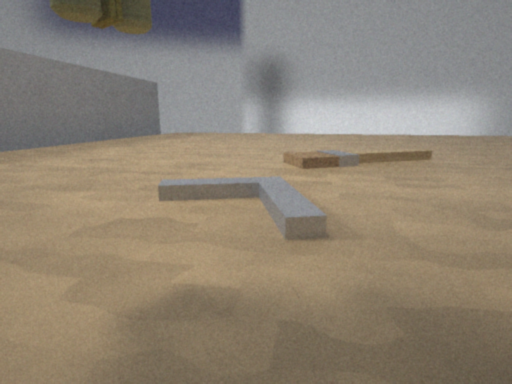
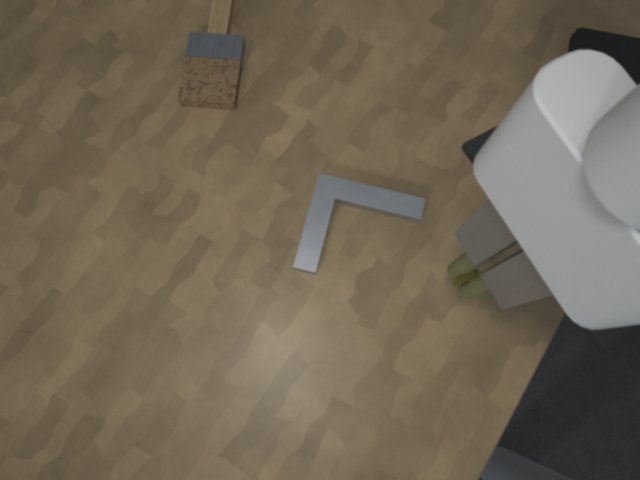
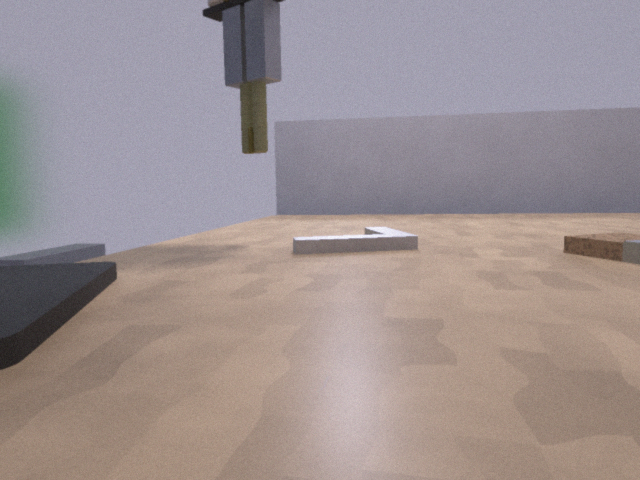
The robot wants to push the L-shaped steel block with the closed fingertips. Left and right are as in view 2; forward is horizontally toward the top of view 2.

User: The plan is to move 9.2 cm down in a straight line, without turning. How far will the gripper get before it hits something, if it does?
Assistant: About 8.0 cm
